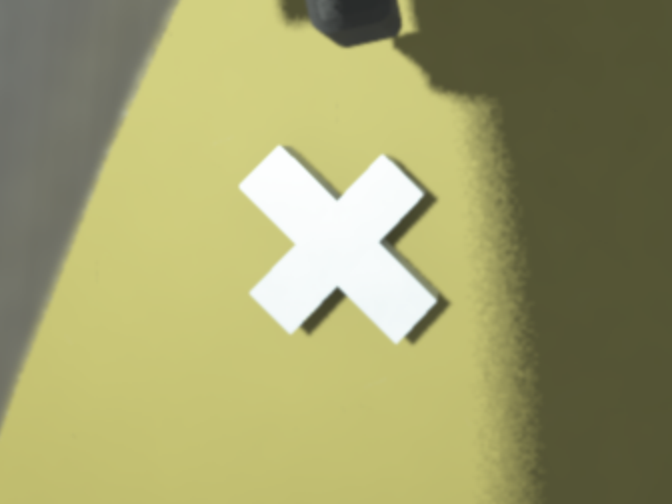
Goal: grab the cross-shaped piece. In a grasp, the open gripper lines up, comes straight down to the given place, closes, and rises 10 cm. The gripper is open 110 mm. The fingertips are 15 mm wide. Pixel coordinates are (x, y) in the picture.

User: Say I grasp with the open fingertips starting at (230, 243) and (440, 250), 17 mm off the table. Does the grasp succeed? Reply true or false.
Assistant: true
